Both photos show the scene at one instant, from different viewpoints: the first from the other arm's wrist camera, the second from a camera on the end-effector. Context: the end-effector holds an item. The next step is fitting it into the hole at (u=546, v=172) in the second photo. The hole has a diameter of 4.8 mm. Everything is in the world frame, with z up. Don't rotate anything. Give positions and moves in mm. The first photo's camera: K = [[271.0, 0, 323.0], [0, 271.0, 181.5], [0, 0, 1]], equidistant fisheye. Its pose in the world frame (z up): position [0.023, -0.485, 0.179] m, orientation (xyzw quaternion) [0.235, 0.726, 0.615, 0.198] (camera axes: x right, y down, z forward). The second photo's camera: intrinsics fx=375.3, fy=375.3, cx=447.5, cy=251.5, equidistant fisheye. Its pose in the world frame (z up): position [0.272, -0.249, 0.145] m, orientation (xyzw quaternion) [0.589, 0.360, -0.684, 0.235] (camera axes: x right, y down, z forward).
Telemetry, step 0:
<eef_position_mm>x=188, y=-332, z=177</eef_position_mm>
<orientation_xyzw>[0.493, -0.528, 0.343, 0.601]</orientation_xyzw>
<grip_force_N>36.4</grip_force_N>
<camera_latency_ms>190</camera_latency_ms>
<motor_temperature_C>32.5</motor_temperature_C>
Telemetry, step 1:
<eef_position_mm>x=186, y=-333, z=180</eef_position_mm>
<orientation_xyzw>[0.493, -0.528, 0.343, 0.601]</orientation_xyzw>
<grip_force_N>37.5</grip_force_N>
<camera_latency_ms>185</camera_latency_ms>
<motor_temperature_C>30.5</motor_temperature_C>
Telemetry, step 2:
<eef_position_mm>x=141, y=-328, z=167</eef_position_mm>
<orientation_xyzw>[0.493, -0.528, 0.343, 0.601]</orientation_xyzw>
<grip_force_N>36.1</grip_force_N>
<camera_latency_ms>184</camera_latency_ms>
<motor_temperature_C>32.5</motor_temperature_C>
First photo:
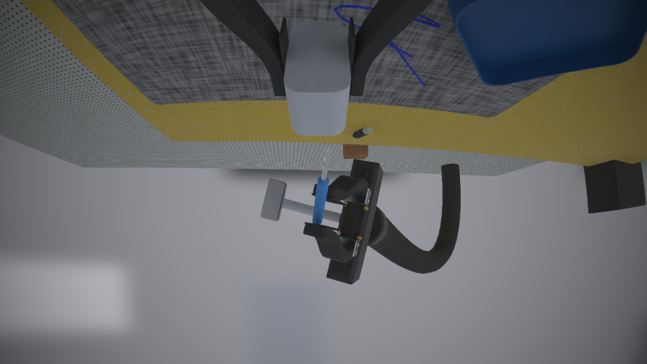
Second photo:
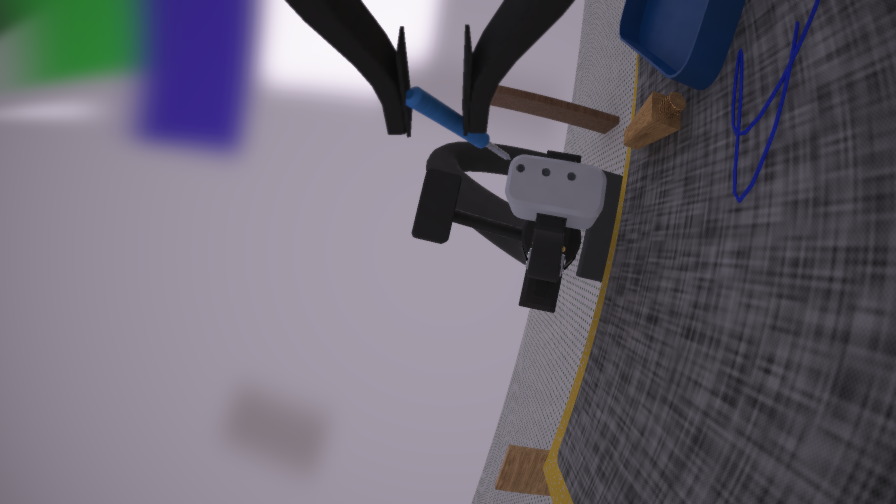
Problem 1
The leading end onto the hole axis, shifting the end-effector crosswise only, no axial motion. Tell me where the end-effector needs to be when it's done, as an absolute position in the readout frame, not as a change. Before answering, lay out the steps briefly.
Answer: Now at x=141, y=-328, z=167
Move by x=3, y=3, z=-19
x: 141 + 3 = 144
y: -328 + 3 = -325
z: 167 - 19 = 148
Answer: x=144, y=-325, z=148
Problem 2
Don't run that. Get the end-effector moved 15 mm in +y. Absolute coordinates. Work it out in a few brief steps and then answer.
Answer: Now at x=141, y=-328, z=167
Move by x=0, y=15, z=0
x: 141 + 0 = 141
y: -328 + 15 = -313
z: 167 + 0 = 167
Answer: x=141, y=-313, z=167
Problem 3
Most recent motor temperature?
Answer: 32.5 C
